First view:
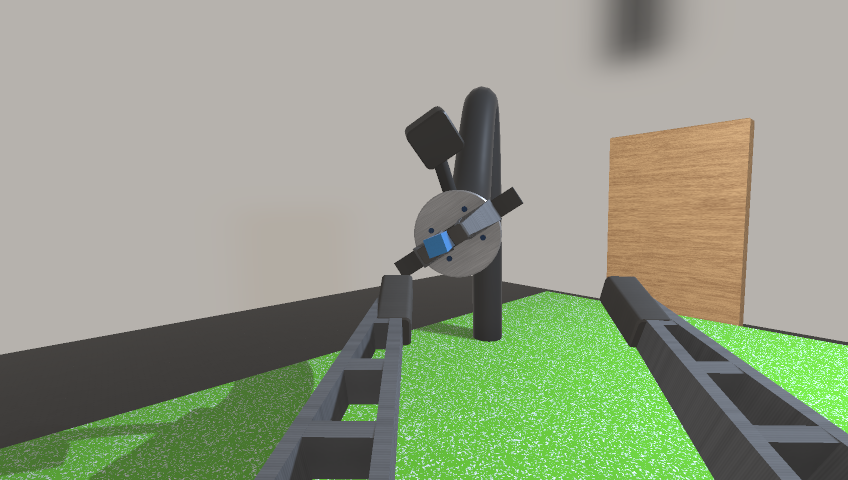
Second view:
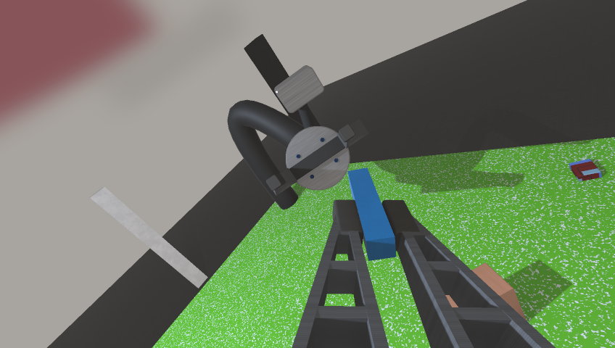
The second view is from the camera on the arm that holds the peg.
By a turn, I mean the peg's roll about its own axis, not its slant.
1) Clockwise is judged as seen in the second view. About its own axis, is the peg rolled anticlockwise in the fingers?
Yes
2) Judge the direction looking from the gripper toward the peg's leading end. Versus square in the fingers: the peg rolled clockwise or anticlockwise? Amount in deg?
12° anticlockwise
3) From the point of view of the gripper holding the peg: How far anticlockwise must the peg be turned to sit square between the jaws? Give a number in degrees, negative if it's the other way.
-12
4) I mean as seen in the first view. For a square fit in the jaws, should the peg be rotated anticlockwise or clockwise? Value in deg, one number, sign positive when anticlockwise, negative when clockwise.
12
